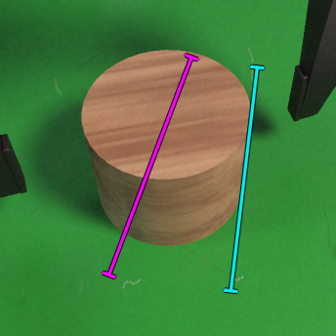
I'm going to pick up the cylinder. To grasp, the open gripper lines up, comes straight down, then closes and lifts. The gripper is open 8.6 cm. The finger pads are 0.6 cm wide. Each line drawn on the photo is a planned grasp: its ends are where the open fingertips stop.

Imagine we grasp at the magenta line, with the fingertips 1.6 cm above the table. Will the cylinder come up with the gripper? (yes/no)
yes
